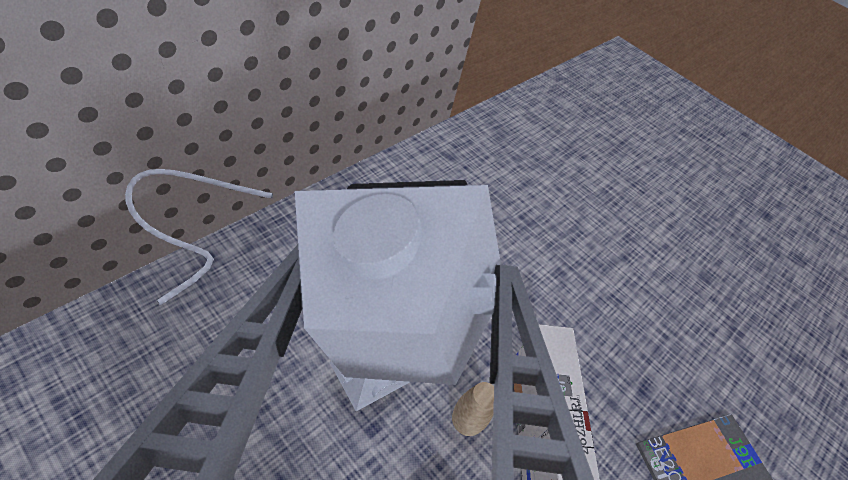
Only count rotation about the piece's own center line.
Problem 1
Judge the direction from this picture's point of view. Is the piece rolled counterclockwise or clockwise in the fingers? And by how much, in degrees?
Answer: 12.7 degrees counterclockwise
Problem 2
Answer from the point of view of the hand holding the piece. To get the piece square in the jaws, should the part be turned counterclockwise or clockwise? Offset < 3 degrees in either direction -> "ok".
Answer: Clockwise
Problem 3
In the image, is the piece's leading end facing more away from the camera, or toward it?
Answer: Away
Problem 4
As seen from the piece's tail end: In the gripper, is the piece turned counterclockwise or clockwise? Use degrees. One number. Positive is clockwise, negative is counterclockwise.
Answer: -12.7
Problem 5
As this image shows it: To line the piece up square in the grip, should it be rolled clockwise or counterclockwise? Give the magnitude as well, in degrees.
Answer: 12.7 degrees clockwise
